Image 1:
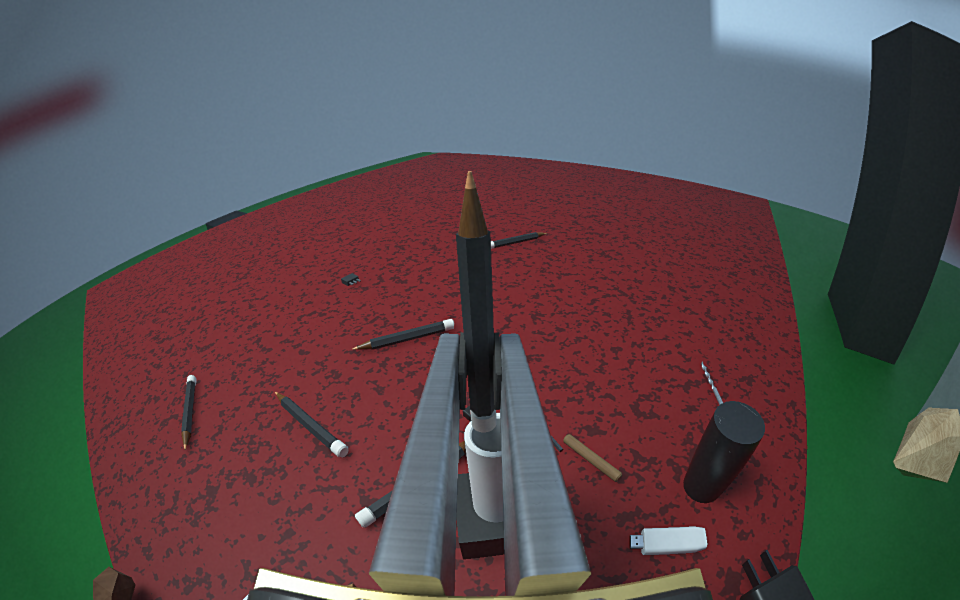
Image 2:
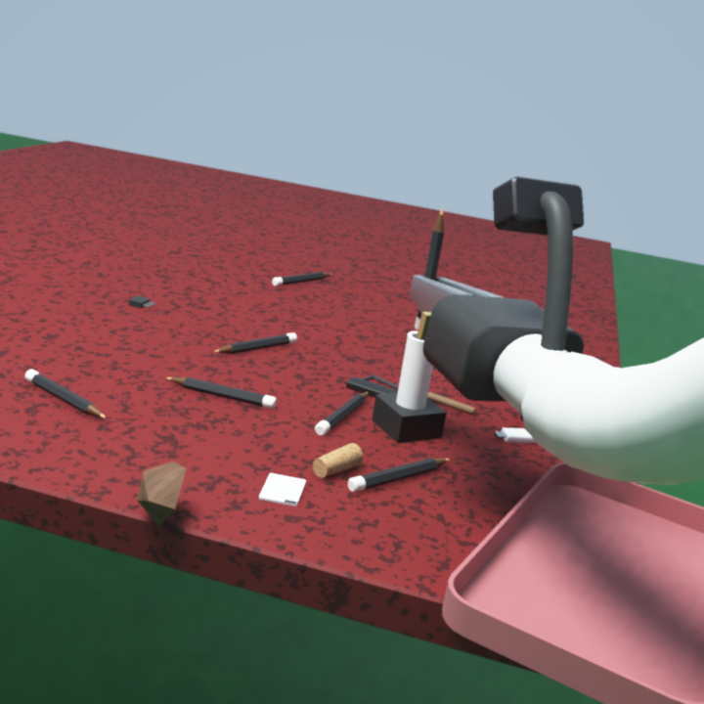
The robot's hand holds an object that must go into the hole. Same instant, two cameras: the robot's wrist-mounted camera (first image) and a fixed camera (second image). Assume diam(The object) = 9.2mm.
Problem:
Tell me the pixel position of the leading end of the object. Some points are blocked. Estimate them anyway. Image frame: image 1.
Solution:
(484, 424)
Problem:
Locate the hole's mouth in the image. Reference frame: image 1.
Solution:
(493, 433)
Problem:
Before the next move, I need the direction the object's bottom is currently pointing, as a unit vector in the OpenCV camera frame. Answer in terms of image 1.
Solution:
[0.04, 0.86, 0.51]
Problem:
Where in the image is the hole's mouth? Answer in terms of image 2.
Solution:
(423, 336)
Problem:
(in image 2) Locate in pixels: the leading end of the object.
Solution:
(420, 329)
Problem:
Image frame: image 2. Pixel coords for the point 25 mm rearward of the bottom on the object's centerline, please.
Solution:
(426, 296)
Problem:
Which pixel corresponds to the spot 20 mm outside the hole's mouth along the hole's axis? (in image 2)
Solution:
(427, 310)
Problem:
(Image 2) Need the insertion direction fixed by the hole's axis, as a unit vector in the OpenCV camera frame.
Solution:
[-0.14, 0.93, 0.35]
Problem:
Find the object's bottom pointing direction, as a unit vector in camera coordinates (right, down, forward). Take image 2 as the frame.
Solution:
[-0.14, 0.93, 0.35]
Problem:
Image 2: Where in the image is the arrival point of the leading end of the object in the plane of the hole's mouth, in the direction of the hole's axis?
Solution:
(419, 336)
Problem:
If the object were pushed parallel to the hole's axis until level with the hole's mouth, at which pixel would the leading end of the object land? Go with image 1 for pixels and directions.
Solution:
(484, 434)
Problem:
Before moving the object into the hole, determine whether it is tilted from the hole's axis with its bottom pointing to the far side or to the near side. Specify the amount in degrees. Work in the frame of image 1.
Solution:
0 degrees
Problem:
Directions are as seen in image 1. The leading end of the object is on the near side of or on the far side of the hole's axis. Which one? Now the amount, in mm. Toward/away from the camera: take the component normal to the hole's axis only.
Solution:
0.4 mm to the near side
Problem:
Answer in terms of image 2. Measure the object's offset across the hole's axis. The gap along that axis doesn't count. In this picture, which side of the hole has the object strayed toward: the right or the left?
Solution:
It has strayed toward the left.
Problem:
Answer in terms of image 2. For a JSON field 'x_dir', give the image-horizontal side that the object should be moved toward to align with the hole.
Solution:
right
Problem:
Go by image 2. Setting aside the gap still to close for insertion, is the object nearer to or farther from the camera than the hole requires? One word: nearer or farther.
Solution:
nearer
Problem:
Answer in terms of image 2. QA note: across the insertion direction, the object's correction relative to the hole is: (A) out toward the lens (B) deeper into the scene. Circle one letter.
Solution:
B
